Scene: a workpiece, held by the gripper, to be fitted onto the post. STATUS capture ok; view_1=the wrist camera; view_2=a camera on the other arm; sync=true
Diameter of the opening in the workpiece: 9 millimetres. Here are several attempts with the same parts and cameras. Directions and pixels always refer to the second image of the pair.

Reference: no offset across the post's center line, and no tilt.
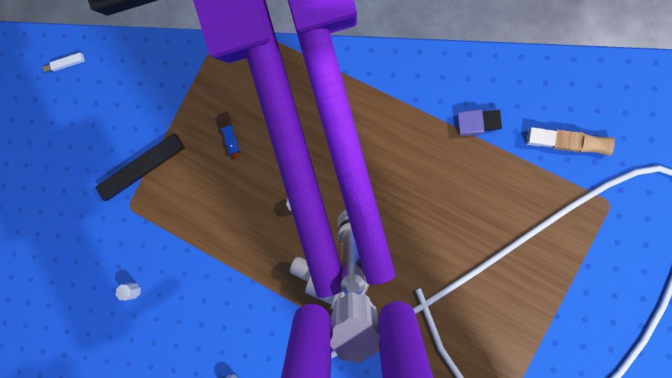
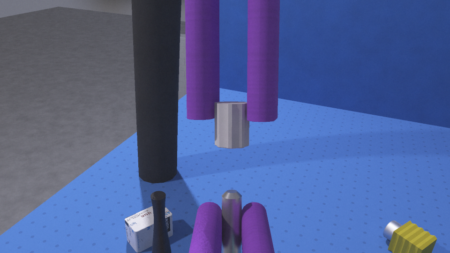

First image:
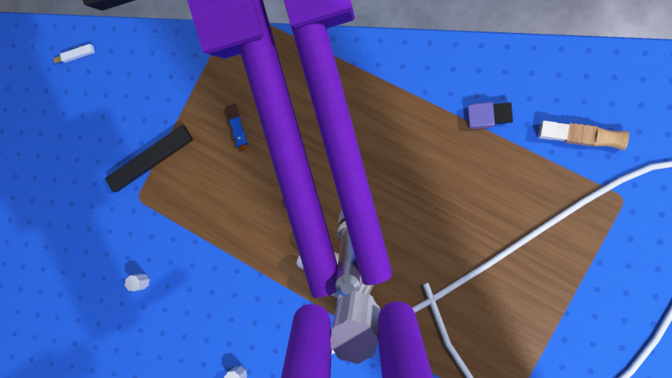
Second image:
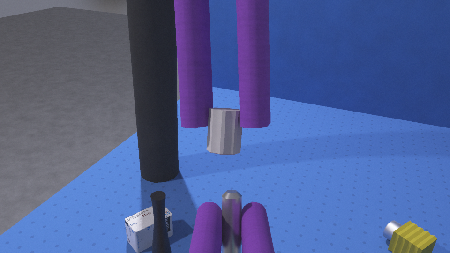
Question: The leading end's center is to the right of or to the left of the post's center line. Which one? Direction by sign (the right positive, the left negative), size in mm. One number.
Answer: -3.6
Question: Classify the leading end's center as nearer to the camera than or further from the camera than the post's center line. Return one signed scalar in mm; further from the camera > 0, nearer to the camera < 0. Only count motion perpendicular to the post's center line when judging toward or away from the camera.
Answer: 1.0
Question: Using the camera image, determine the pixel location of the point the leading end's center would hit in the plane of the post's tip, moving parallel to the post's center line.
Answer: (223, 190)

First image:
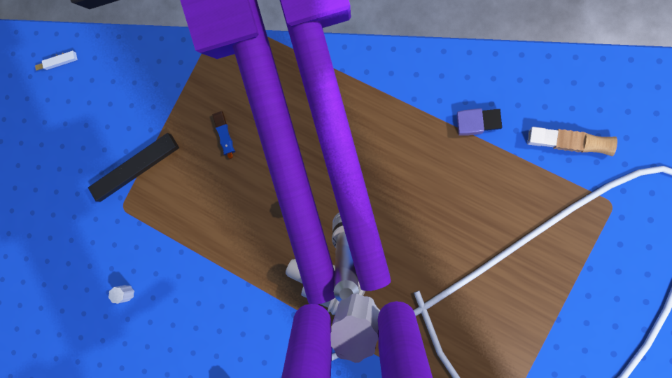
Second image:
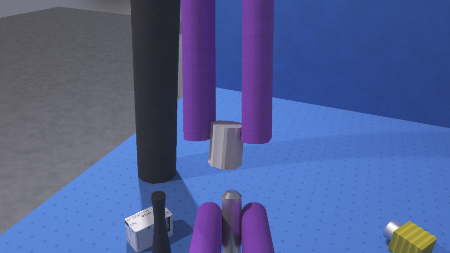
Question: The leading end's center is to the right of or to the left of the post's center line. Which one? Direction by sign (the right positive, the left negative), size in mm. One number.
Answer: -3.1
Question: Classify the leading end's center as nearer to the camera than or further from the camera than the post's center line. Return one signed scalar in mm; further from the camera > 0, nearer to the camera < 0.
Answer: 3.1
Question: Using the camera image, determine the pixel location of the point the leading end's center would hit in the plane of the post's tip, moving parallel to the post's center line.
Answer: (224, 189)

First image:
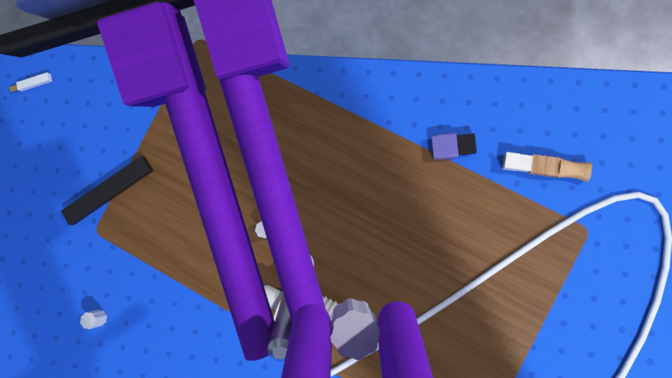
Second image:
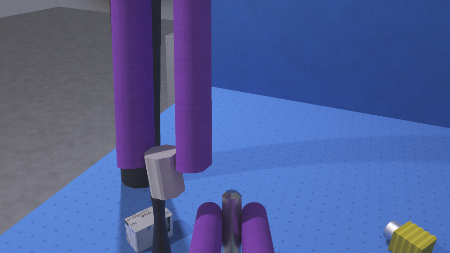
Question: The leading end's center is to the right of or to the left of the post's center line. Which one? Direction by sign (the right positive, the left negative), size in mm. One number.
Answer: -27.1
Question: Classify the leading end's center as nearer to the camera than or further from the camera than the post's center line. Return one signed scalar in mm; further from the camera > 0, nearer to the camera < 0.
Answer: -3.2
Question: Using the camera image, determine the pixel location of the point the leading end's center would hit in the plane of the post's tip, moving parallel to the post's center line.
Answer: (168, 195)

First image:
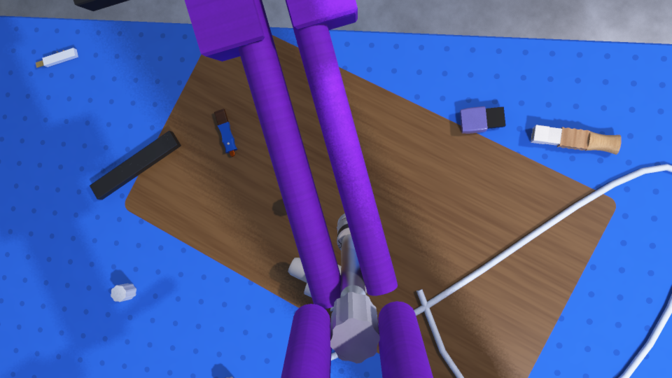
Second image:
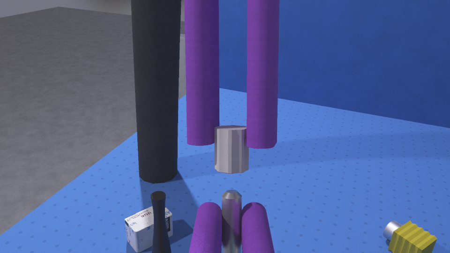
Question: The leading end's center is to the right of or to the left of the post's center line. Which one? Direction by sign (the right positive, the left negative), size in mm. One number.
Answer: -0.1
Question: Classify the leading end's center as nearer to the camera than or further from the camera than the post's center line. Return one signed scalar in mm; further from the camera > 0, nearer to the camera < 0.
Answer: 0.0
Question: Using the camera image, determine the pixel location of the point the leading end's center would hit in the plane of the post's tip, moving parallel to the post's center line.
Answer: (231, 191)

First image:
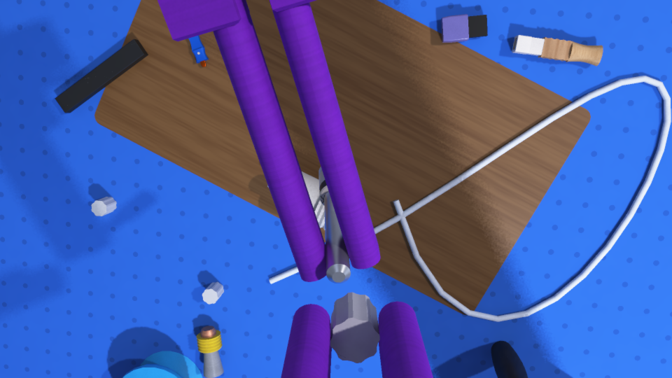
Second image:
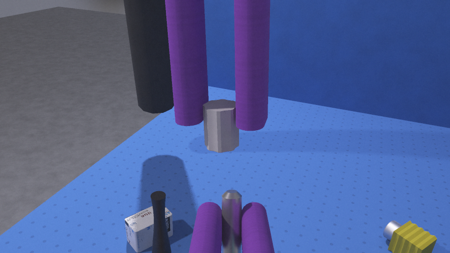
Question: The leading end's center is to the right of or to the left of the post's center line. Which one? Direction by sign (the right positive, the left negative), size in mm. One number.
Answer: -4.2
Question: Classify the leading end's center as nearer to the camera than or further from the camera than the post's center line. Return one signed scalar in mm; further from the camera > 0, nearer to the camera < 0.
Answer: 0.3
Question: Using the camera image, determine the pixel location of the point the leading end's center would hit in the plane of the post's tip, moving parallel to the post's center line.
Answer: (222, 191)
